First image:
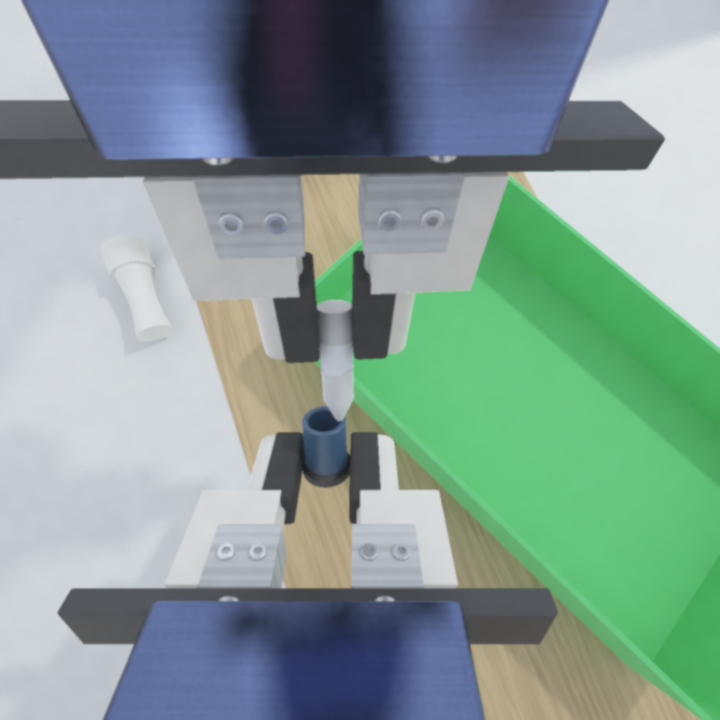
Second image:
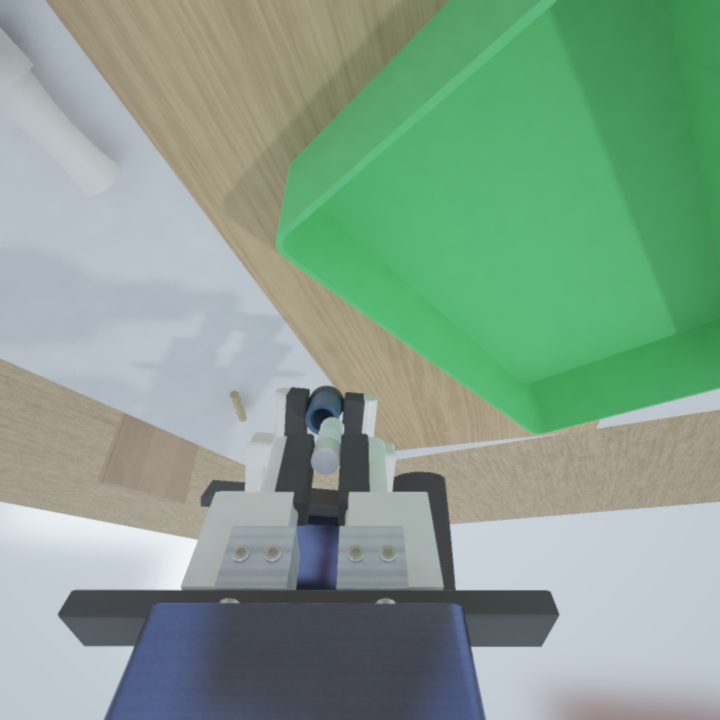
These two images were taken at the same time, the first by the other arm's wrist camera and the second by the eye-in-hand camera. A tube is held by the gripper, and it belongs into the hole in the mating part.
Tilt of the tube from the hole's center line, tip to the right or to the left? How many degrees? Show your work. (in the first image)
Tip at (339, 418)
30 mm back along its center line: (335, 335)
If it were straight, that would be at (336, 337)
The difference has a component of 0.6 px to the left
At about 3.57 px/mm, that's 0.6 / 3.57 = 0.2 mm
Its back end leans asin(0.2 / 30) = 0° that way
Final answer: 0°
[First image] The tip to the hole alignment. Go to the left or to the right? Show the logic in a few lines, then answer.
Tip at (339, 418), hole at (323, 419)
Gap along the axis ≈ 0.2 mm
Pushed straight in, it lands at (339, 419)
Its miss has a component of 15.7 px to the right
Scale that way ≈ 3.12 px/mm
Offset = 15.7 / 3.12 = 5.0 mm
Final answer: left
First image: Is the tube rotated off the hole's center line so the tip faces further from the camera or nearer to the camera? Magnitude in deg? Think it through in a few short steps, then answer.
Tip at (339, 418)
30 mm back along its center line: (335, 335)
If it were straight, that would be at (336, 337)
The difference has a component of 2.2 px further from the camera
At about 1.77 px/mm, that's 2.2 / 1.77 = 1.2 mm
Its back end leans asin(1.2 / 30) = 2° that way, so its tip points nearer to the camera
Final answer: 2° nearer
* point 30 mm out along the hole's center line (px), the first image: (318, 338)
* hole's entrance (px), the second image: (322, 420)
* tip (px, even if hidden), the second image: (334, 421)
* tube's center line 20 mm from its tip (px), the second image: (330, 439)
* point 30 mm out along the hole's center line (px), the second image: (314, 452)
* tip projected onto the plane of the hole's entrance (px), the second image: (334, 421)
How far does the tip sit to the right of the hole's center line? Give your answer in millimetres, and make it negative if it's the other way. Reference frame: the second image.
5.0
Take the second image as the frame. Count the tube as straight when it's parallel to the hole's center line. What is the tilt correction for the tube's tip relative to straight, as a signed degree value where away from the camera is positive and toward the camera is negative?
-2°
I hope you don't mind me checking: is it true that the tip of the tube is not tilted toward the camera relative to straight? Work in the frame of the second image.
Yes
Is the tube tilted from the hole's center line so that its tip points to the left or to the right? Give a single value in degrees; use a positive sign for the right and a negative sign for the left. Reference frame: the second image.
1
